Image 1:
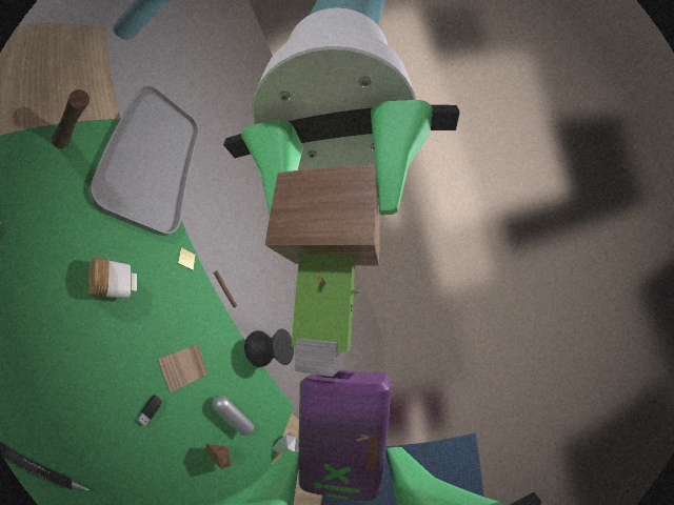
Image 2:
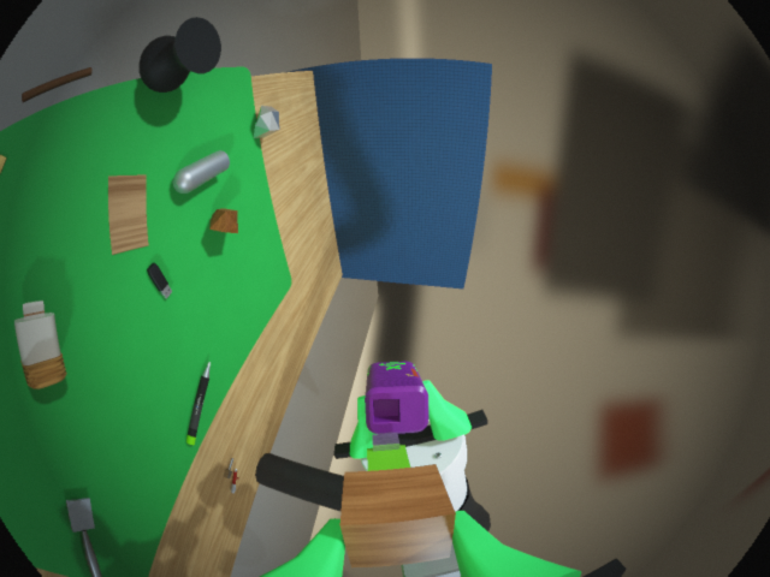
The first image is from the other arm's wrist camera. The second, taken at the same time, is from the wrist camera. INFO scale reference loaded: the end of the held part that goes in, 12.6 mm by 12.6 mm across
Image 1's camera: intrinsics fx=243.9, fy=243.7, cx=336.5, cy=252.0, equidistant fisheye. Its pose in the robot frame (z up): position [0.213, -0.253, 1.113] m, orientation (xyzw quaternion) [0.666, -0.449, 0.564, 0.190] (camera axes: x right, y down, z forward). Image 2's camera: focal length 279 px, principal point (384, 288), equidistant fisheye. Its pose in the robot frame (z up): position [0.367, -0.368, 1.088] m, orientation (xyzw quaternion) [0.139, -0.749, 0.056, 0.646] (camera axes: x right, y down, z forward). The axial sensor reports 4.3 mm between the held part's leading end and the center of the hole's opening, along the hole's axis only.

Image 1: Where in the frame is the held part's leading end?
(319, 370)
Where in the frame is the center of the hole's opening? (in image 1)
(334, 374)
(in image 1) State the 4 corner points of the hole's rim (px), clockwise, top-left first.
(313, 375), (323, 370), (354, 372), (347, 378)
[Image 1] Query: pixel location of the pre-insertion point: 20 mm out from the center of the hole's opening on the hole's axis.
(336, 325)
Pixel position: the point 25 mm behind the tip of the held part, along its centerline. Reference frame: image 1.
(324, 296)
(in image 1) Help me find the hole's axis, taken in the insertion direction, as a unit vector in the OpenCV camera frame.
[-0.04, 0.95, -0.30]
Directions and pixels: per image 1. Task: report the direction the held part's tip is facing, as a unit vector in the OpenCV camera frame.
[-0.07, 0.96, -0.26]
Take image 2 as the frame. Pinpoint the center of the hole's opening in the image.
(386, 411)
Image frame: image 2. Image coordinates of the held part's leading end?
(385, 443)
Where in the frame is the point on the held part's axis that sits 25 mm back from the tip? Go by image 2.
(389, 473)
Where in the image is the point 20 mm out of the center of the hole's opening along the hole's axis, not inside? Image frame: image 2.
(388, 430)
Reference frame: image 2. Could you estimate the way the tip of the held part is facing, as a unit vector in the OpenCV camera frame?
[-0.07, -0.03, 1.00]
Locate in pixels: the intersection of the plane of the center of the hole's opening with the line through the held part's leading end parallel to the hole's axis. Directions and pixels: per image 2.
(385, 438)
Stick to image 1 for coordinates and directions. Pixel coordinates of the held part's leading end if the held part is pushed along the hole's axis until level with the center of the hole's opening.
(318, 382)
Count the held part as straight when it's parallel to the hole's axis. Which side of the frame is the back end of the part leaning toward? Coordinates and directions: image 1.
Right
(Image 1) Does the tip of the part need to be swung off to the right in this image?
Yes.
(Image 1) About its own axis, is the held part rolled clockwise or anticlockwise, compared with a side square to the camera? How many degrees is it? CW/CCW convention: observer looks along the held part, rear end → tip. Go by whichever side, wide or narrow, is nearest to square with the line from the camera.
16 degrees clockwise
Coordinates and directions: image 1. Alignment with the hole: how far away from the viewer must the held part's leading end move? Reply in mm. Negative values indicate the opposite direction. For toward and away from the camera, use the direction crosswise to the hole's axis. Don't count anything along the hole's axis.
16
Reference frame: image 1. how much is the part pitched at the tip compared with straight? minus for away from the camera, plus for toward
-2°
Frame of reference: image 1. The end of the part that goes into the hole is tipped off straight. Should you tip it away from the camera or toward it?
toward
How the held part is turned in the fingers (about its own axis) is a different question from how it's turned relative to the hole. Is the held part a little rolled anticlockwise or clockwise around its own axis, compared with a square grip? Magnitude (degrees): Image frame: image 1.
0 degrees
